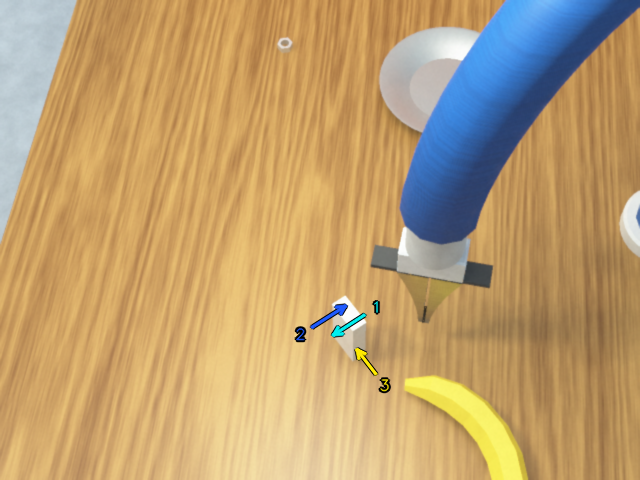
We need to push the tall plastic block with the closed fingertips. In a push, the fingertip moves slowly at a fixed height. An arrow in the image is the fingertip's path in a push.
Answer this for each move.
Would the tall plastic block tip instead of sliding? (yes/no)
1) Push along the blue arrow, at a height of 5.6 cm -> yes
